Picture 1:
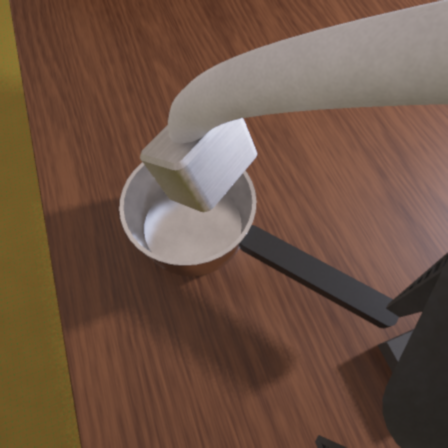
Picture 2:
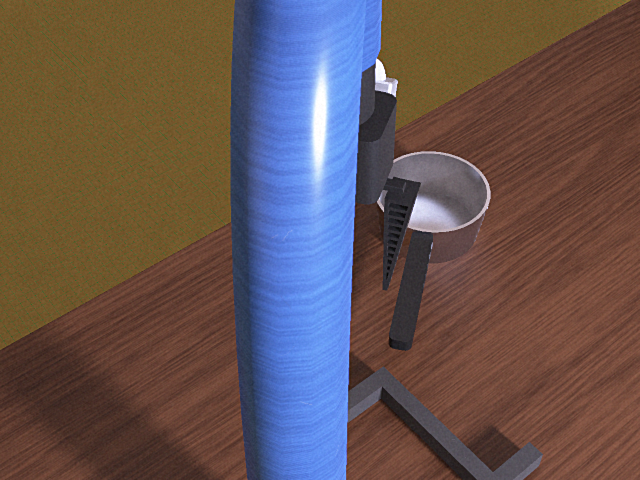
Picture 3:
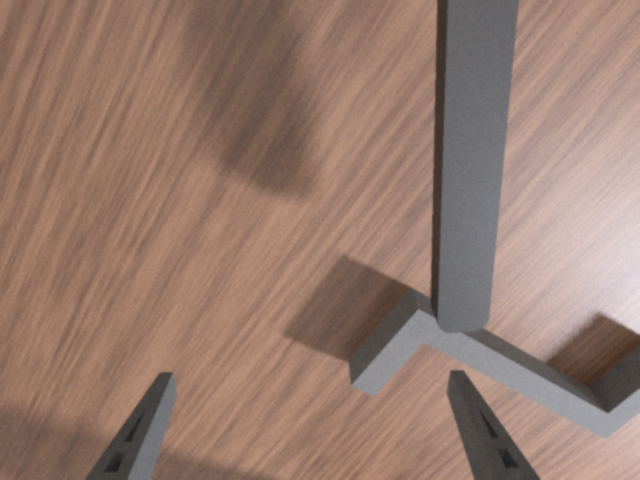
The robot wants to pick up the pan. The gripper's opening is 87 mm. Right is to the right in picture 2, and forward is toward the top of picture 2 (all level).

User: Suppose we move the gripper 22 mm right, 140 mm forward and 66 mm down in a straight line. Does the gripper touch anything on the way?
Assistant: Yes
